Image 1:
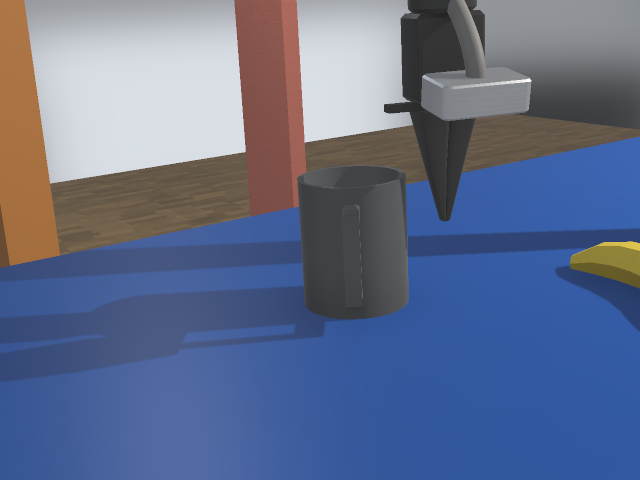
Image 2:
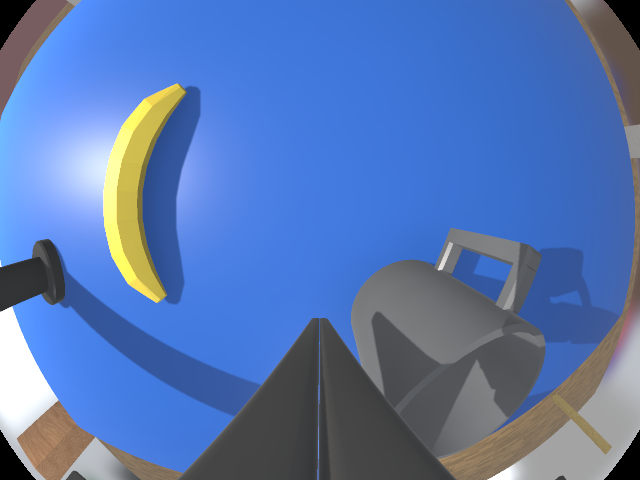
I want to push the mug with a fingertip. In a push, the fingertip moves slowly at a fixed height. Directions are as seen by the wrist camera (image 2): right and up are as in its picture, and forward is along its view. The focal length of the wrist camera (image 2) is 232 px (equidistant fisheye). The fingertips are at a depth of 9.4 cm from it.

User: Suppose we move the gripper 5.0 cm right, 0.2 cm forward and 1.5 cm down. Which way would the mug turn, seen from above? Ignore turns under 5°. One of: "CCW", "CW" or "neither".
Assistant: neither

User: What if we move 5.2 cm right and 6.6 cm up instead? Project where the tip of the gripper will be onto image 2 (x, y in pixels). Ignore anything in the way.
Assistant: (434, 171)

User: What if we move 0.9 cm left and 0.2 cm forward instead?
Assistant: (298, 320)

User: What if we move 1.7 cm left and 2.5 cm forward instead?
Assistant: (288, 305)

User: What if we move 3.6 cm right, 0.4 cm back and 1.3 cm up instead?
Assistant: (405, 291)
